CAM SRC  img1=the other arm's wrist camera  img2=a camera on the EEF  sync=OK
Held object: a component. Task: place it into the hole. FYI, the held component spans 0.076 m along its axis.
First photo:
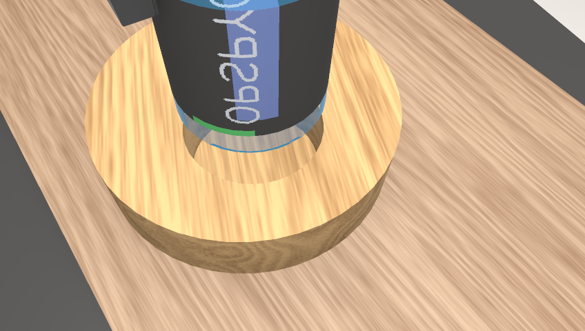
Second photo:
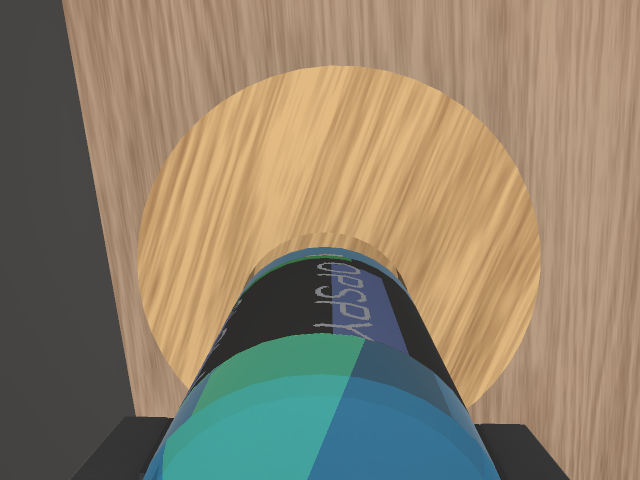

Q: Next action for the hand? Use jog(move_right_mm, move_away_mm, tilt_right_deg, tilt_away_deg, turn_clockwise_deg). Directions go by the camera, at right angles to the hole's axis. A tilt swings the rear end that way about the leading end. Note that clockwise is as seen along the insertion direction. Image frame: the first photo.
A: jog(0.2, -0.4, 0, 0, 0)
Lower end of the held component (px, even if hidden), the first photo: (251, 94)
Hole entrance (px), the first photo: (253, 123)
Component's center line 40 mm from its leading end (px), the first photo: (245, 6)
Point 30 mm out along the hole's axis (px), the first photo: (250, 71)
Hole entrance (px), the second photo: (325, 316)
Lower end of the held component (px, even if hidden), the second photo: (324, 336)
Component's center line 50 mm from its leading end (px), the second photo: (323, 443)
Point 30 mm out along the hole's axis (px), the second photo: (324, 357)
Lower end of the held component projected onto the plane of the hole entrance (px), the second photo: (325, 314)
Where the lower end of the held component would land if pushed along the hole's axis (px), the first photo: (253, 122)
